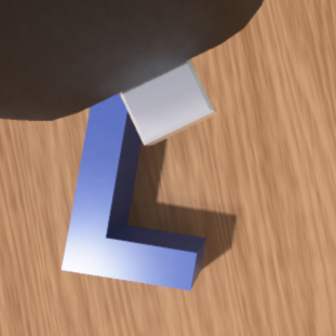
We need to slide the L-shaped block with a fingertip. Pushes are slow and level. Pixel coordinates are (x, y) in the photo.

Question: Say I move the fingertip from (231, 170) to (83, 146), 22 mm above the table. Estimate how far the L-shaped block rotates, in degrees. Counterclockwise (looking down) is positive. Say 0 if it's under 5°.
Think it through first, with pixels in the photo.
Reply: In the photo, it goes mostly left.
The center of mass is at (124, 191). Projected to the push's height, it's at (119, 193).
The push's line passes above the center of mass.
Pushing left, above the center of mass, turns it counterclockwise.
Answer: 33
